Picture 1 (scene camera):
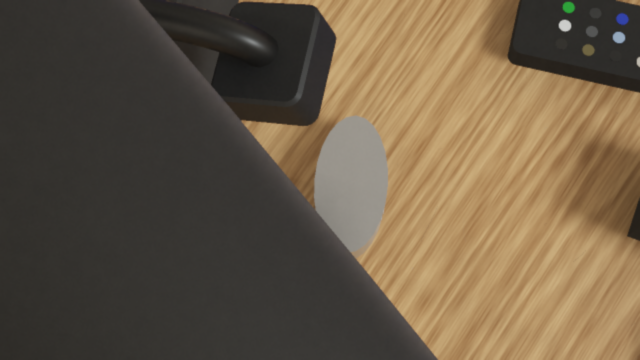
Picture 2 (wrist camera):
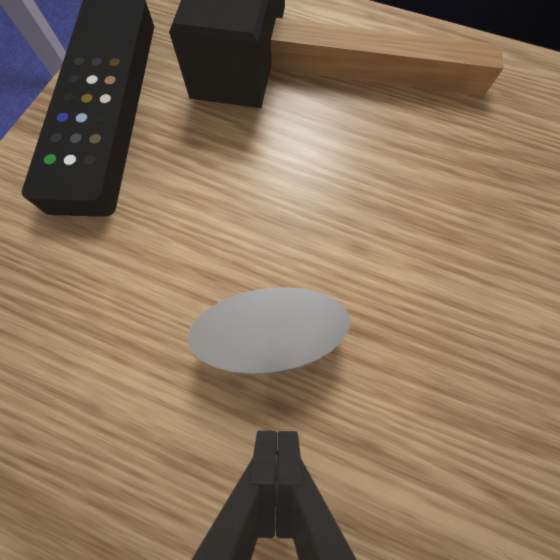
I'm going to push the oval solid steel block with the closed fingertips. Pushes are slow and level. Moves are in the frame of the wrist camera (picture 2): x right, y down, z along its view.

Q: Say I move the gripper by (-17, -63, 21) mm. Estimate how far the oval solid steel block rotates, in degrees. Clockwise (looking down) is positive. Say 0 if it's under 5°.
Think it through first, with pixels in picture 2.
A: The push goes from (277, 451) to (246, 315).
In picture 2, it goes mostly up.
The center of mass is at (270, 332).
The push's line passes left of the center of mass.
Pushing up, left of the center of mass, turns it clockwise.
Answer: 28
